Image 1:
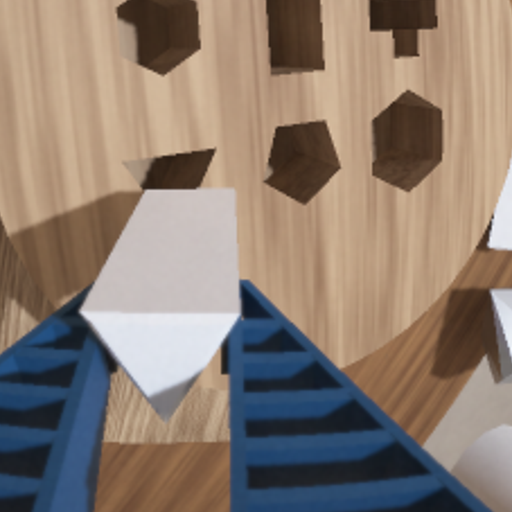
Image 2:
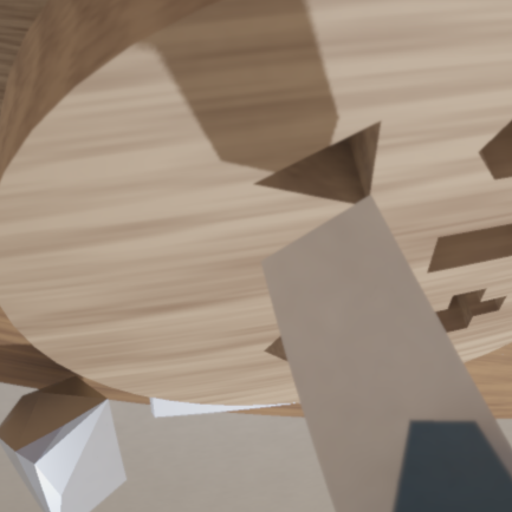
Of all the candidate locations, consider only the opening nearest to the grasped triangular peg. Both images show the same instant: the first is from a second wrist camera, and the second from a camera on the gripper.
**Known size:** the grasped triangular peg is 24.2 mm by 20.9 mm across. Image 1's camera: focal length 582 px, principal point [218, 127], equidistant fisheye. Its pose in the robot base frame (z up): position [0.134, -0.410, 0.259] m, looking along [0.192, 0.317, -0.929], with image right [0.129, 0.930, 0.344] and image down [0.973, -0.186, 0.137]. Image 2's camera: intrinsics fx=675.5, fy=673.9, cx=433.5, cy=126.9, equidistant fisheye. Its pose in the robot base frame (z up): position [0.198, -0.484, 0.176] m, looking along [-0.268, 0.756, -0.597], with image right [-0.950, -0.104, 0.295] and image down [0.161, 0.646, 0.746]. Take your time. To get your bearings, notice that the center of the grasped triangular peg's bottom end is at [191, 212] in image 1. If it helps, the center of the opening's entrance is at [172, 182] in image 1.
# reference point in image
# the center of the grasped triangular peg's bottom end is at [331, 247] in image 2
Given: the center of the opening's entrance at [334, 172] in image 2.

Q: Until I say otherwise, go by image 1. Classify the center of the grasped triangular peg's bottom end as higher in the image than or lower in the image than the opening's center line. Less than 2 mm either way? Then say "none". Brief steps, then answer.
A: Tip at [191, 212], opening at [172, 182]
Gap along the axis ≈ 17.7 mm
Pushed straight in, it lands at [173, 196]
Its miss has a component of 14.0 px toward the bottom of the picture
Scale that way ≈ 3.19 px/mm
Offset = 14.0 / 3.19 = 4.4 mm
Final answer: lower
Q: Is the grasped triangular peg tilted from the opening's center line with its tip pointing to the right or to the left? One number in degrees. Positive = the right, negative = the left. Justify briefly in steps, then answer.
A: Tip at [191, 212]
50 mm back along its center line: [175, 286]
If it were straight, that would be at [267, 279]
The difference has a component of 87.2 px to the left
At about 4.84 px/mm, that's 87.2 / 4.84 = 18.0 mm
Its rear end leans asin(18.0 / 50) = 21° that way, so its tip points to the right
Final answer: 21
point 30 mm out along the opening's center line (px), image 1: [205, 209]
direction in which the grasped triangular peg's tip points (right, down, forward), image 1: [0.02, -0.15, 0.99]
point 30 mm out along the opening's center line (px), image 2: [369, 300]
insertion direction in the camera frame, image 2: [-0.30, -0.75, 0.60]
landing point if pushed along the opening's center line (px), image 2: [313, 175]
